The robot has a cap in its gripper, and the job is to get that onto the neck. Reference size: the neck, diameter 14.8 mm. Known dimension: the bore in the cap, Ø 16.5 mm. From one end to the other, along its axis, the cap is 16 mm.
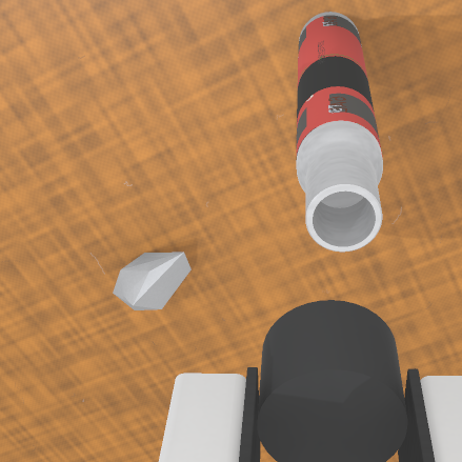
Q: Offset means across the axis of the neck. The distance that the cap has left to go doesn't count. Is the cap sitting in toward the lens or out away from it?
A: out
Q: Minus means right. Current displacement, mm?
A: 4 mm
